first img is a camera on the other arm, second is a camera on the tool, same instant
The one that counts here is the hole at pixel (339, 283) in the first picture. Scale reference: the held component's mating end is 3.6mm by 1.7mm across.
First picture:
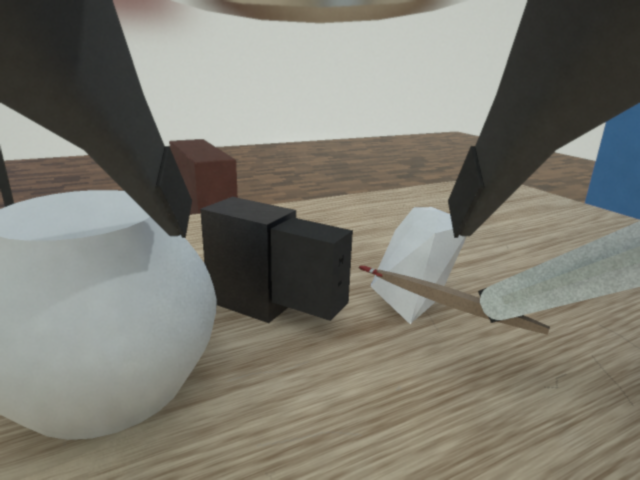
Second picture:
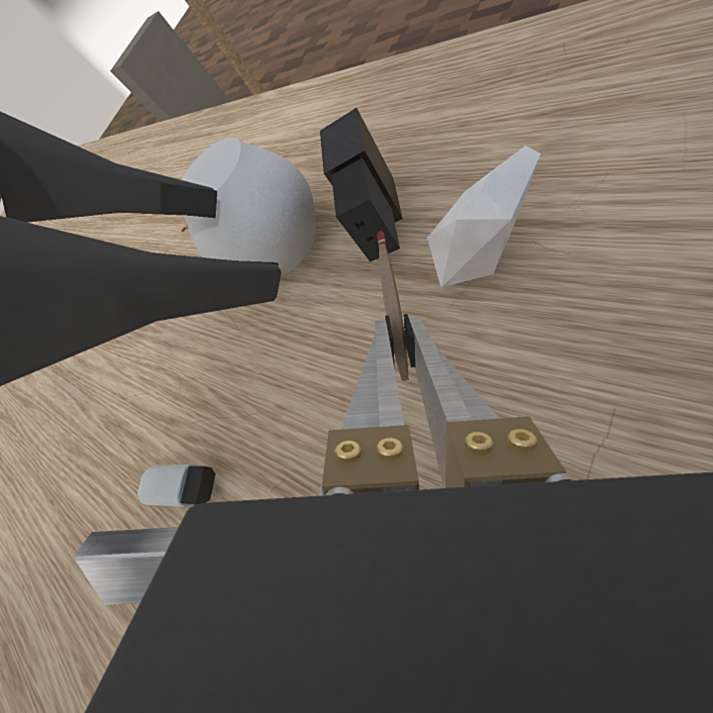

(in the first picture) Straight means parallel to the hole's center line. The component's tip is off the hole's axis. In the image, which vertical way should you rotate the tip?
Down

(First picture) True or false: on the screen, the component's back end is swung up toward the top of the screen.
False

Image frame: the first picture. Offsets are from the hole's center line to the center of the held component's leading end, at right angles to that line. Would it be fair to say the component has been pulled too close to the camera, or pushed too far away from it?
pushed

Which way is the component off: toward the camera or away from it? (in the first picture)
Away from the camera, 4 mm.

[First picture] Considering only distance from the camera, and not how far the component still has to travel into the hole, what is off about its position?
It is too far from the camera

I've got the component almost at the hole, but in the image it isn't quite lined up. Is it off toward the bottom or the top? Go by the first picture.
top
